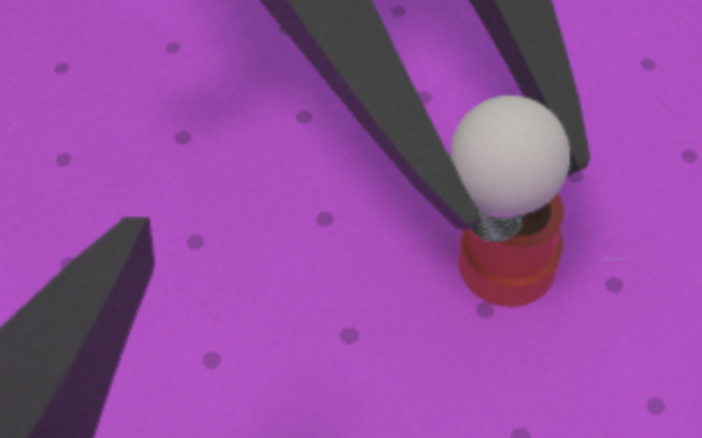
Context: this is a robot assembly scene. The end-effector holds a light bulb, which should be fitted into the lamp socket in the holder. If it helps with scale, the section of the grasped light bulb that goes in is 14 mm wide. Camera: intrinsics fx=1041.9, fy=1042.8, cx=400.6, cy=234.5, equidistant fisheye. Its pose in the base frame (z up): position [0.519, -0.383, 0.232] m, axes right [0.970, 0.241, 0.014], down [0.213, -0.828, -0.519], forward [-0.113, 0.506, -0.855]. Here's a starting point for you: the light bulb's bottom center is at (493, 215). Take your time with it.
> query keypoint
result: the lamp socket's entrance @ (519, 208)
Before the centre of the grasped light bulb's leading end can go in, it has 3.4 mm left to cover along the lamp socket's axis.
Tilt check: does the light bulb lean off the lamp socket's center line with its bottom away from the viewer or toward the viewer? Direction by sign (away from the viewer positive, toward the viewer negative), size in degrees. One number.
7.0

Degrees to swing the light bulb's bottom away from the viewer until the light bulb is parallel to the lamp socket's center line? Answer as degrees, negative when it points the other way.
-7.0

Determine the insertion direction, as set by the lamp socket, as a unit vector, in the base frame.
[0.00, 0.00, -1.00]

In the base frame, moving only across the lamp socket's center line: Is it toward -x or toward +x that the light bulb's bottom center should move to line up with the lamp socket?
+x

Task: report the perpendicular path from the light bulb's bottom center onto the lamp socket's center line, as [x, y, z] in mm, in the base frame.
[5.3, 5.7, 0.0]

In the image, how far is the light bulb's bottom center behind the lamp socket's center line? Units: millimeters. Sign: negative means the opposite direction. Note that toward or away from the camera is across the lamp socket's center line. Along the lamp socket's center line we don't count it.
-5.6

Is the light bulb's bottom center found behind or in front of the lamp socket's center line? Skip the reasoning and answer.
In front

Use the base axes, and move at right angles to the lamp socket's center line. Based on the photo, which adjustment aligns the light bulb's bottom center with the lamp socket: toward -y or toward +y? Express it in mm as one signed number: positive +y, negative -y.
5.7

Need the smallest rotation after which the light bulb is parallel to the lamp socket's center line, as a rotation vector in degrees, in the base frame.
[-7, -3, 0]
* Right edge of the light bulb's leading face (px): (522, 221)
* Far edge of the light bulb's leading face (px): (498, 190)
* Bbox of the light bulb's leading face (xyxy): [464, 189, 522, 242]
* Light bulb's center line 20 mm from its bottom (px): (504, 176)
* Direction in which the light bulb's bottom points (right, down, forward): [-0.03, 0.40, 0.91]
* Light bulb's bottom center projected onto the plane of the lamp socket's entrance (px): (492, 223)
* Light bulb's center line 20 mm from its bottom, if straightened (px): (502, 166)
